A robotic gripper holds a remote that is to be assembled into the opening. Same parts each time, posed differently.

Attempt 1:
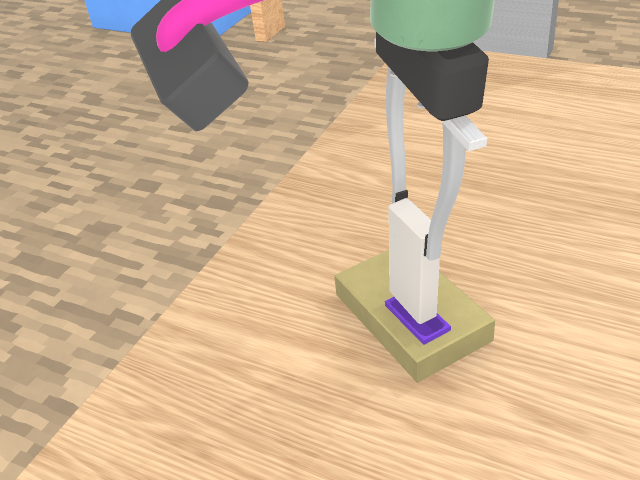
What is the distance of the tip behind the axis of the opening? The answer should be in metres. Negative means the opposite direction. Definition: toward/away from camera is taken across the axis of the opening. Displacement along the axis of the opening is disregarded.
0.0056
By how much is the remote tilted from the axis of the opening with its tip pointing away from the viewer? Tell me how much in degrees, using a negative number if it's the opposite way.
3
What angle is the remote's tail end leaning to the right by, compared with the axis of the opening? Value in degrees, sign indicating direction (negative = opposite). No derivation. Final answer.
2
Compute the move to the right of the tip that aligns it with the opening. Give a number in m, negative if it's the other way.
0.0030
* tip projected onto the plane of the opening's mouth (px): (412, 307)
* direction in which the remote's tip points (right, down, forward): [0.07, 0.73, 0.67]

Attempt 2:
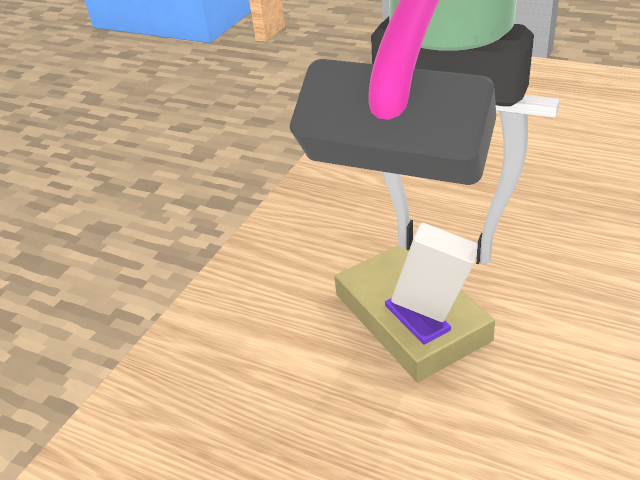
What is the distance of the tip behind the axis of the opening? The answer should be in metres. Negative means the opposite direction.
0.0014
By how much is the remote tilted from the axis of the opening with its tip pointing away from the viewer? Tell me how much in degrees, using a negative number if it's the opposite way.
17
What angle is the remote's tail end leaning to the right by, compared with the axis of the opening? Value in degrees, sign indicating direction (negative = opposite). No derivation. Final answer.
12
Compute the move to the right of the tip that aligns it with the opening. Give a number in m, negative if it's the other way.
-0.0023
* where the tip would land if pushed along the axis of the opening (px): (420, 311)
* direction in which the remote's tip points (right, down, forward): [-0.09, 0.54, 0.84]

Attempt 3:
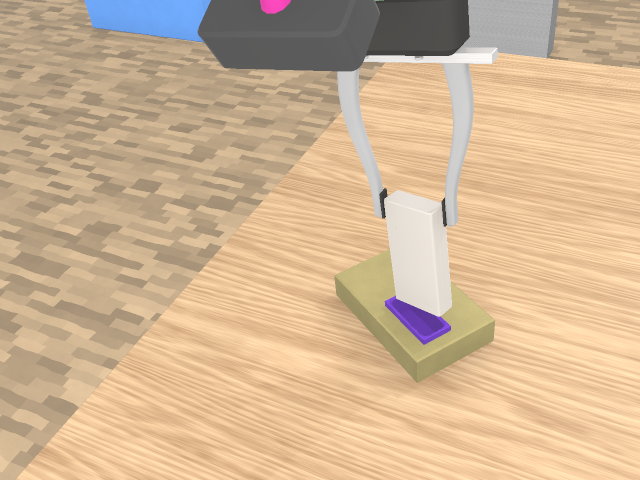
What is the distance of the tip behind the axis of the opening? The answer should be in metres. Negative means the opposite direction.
-0.0012
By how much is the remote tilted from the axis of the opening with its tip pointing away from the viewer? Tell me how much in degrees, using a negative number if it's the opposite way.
-8
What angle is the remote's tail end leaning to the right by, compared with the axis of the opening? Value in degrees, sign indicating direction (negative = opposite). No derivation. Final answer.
-4
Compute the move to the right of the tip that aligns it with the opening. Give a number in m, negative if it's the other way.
-0.0049
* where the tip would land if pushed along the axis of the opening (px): (423, 314)
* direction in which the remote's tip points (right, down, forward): [0.16, 0.84, 0.52]
